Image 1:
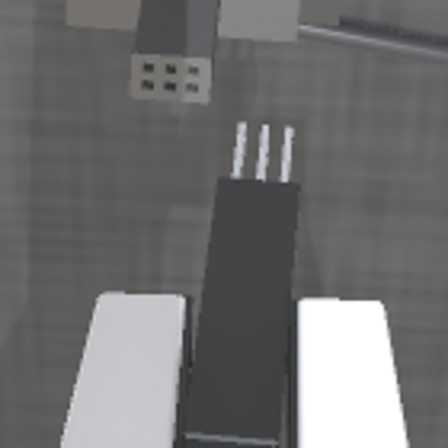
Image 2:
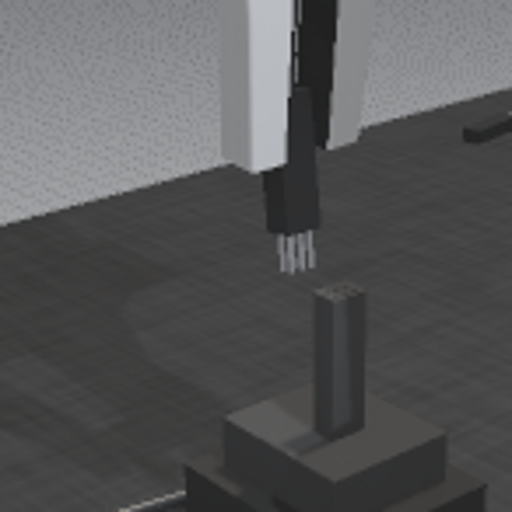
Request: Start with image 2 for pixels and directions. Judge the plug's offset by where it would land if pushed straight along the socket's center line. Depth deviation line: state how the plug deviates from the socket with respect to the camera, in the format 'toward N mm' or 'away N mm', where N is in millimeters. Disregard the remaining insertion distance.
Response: toward 7 mm
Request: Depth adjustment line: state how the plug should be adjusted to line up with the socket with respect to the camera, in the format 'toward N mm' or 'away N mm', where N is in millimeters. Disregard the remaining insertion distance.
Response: away 7 mm
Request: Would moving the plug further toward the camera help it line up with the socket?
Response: No
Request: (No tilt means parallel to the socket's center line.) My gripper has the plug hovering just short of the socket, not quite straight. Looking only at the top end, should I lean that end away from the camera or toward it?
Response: Toward the camera.
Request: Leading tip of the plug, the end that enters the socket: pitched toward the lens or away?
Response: Toward the lens
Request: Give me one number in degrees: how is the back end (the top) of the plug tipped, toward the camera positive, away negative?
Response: -8.6°
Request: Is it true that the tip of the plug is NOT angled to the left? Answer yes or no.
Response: yes
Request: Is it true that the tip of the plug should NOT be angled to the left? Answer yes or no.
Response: no
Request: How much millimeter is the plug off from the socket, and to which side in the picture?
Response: 8 mm to the left
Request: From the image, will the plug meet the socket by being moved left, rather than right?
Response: No
